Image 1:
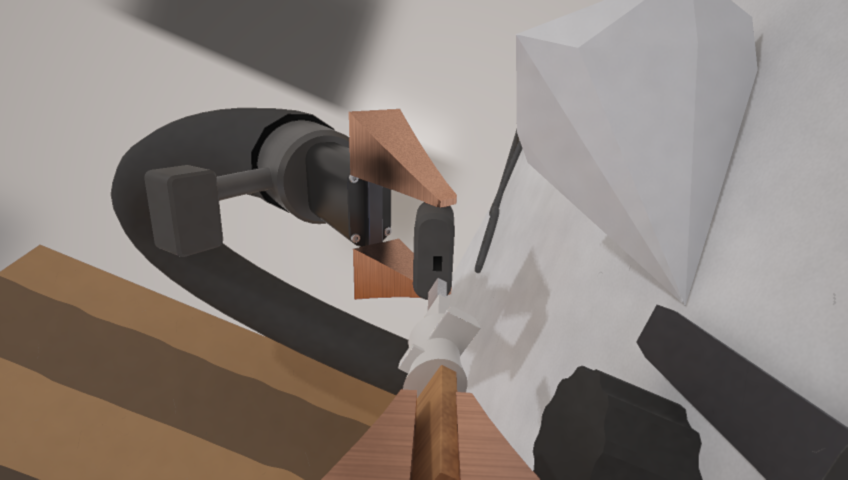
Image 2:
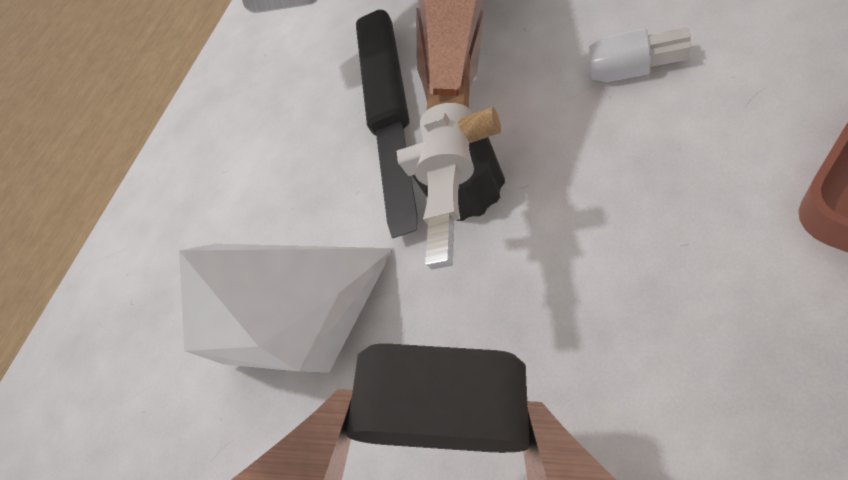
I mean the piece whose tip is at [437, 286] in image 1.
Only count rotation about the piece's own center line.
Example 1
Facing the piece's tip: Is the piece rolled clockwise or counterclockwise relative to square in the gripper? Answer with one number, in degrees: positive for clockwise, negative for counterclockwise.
-28
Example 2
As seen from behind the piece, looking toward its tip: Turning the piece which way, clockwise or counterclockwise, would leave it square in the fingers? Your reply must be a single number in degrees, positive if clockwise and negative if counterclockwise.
-28
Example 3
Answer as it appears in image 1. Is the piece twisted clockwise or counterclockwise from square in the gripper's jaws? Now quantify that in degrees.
Clockwise, 28 deg
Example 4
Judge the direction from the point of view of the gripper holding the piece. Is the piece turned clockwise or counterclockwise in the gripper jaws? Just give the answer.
Clockwise
